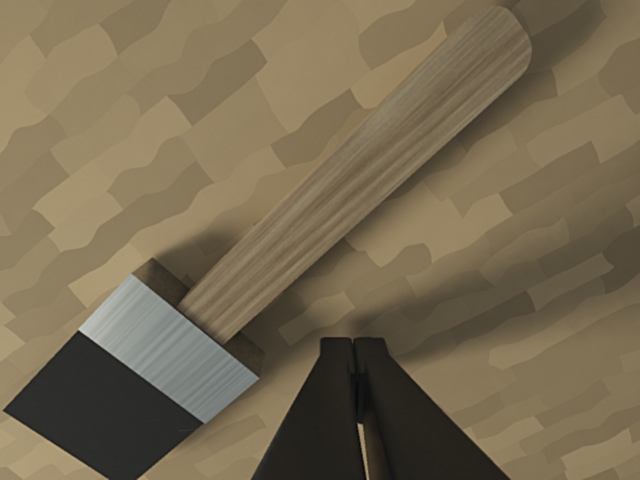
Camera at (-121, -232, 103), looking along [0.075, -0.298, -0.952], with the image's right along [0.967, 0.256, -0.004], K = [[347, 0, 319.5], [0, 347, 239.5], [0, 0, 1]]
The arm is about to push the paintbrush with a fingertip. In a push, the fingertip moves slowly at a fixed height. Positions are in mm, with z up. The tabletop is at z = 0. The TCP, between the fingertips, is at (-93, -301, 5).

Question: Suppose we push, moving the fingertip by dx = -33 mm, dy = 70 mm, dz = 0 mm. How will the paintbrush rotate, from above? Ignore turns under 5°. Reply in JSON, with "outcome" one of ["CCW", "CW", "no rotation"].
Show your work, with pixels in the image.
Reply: The push goes from (351, 361) to (305, 118).
In the image, it goes mostly up.
The center of mass is at (207, 314).
The push's line passes right of the center of mass.
Pushing up, right of the center of mass, turns it counterclockwise.
Answer: {"outcome": "CCW"}

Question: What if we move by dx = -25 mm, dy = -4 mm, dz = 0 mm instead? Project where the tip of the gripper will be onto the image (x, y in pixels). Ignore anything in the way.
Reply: (275, 354)

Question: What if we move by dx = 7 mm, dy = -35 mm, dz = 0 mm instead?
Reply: (343, 444)
